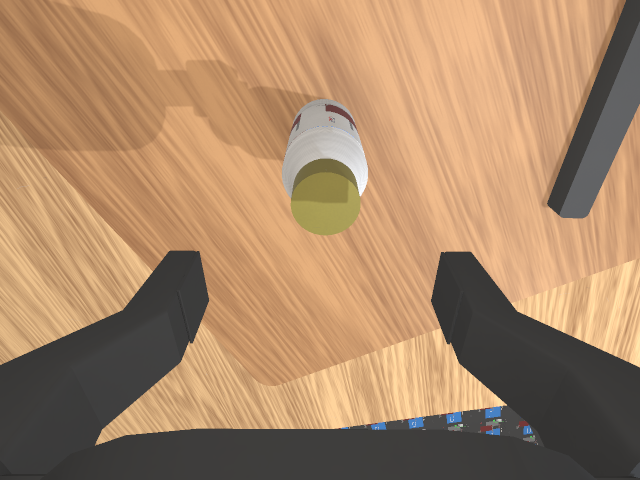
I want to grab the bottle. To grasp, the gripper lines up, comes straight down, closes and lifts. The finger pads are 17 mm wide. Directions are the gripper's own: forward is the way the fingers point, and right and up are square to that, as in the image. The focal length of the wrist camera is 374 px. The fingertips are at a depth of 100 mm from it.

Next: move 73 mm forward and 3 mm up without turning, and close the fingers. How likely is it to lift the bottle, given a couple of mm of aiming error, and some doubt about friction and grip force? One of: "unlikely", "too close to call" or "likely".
too close to call

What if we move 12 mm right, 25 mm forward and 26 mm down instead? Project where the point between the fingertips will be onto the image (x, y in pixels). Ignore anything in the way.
(354, 291)

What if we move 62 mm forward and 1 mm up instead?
(320, 183)

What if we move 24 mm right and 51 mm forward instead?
(383, 196)

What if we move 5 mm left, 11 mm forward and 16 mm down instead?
(304, 296)

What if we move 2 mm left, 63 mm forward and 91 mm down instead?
(315, 340)

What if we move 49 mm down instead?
(319, 392)

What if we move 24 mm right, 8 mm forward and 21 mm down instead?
(396, 315)

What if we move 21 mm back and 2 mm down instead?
(319, 342)
